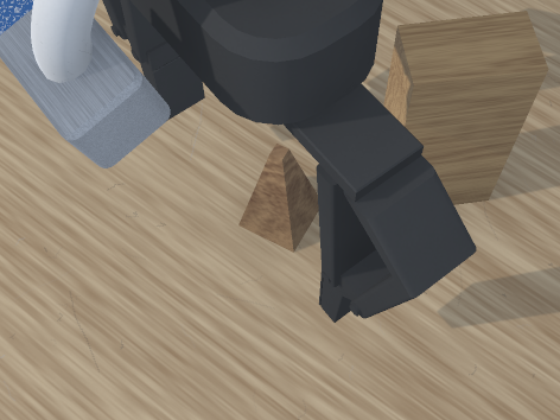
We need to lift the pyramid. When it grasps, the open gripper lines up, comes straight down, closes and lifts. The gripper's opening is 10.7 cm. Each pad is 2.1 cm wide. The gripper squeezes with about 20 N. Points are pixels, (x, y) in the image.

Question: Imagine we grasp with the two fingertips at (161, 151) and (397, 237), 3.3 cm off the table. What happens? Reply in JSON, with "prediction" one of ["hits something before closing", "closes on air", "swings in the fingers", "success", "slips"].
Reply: {"prediction": "success"}
